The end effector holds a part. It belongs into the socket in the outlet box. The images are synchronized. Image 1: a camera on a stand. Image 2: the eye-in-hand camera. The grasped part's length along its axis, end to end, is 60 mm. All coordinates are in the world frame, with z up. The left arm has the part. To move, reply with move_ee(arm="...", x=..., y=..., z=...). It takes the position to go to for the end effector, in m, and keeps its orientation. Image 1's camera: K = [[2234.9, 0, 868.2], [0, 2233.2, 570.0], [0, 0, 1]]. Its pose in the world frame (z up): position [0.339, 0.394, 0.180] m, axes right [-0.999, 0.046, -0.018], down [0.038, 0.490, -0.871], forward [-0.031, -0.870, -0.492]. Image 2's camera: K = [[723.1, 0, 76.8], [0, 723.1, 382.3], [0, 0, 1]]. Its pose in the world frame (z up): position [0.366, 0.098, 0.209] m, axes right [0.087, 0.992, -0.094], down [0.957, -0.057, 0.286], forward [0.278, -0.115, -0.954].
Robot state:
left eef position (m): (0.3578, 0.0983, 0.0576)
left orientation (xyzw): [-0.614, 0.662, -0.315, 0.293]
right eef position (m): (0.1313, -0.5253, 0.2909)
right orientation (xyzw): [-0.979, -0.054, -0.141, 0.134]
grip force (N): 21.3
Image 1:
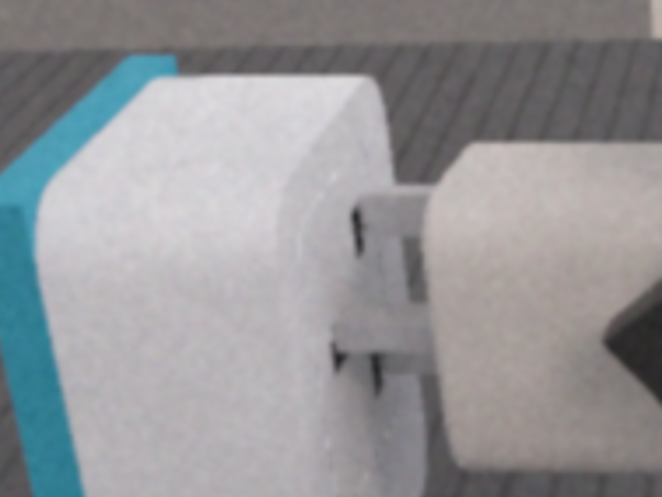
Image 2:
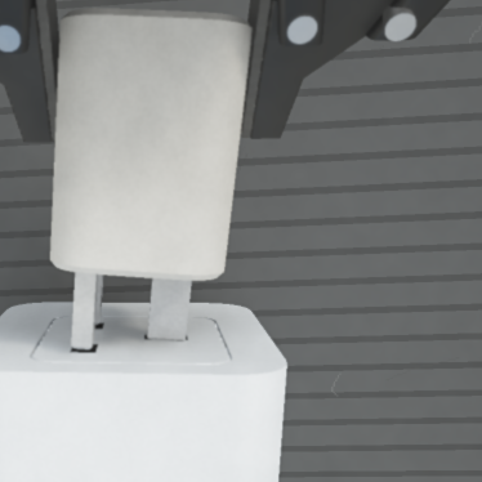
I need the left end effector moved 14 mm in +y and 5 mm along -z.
move_ee(arm="left", x=0.3578, y=0.1123, z=0.0526)
